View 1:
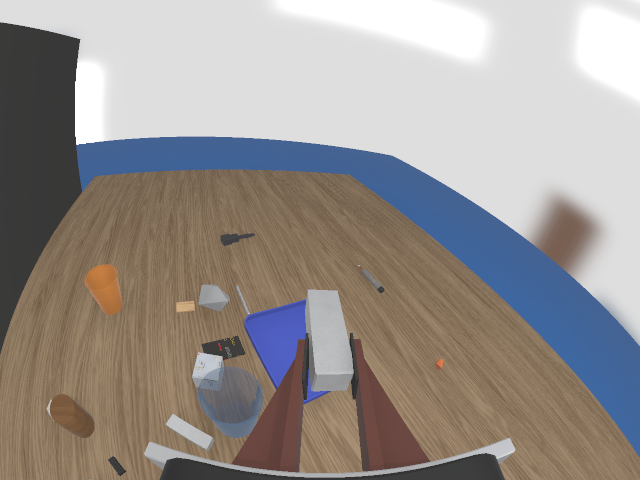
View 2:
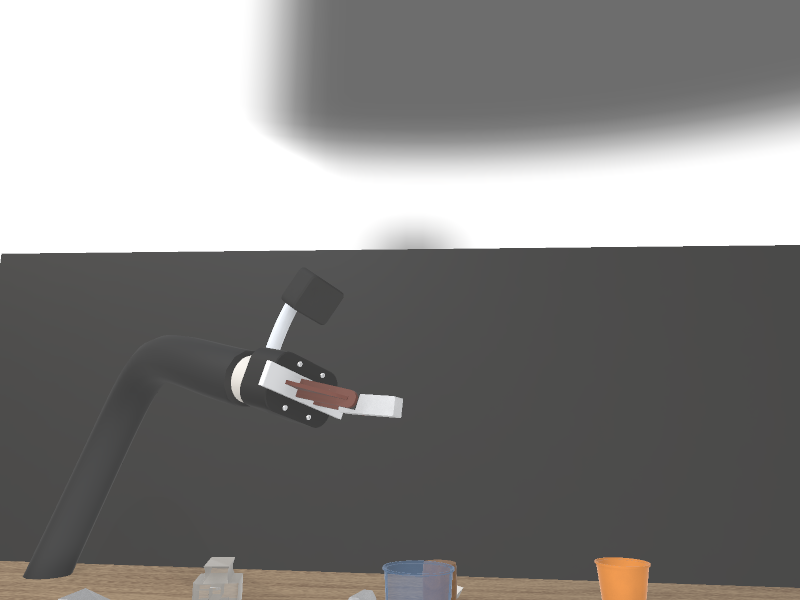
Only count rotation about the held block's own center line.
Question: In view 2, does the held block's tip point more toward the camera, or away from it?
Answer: toward
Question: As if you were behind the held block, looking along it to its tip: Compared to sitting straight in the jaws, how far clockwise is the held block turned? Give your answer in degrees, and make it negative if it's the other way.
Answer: +8
